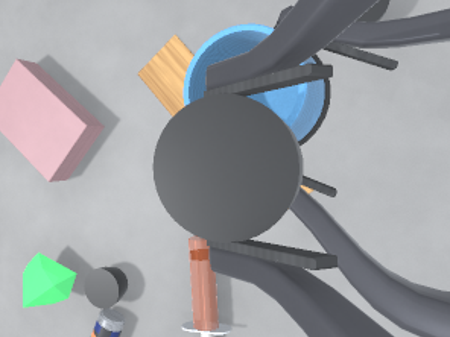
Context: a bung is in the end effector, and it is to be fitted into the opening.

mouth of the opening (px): [240, 87]
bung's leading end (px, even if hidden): [246, 166]
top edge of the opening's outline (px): [252, 30]
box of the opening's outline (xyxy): [188, 30, 299, 143]
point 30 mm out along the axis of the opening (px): [200, 72]
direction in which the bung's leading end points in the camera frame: [0.50, -0.02, 0.87]
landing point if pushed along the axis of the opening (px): [259, 165]
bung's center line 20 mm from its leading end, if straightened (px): [220, 166]
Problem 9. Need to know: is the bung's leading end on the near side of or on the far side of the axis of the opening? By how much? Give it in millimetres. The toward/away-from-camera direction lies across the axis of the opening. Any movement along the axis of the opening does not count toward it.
near side, 11.2 mm
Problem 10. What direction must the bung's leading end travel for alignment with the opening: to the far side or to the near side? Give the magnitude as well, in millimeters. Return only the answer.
far side, 11.2 mm
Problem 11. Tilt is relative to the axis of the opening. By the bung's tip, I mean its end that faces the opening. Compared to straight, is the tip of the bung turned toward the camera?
No
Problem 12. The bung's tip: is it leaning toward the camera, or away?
away
